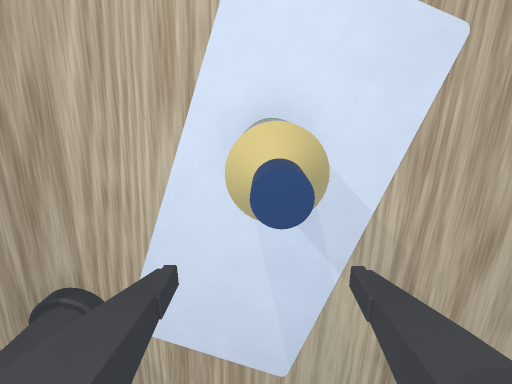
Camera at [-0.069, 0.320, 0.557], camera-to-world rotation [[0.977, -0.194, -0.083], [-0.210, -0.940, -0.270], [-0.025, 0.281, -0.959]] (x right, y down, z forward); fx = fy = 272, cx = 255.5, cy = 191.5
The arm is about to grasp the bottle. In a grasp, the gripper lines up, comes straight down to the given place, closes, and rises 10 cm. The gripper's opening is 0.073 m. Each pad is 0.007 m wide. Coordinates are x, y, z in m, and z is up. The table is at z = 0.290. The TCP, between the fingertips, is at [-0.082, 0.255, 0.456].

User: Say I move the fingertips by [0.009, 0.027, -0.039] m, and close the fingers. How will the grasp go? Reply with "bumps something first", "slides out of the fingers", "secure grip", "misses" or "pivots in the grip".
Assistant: secure grip
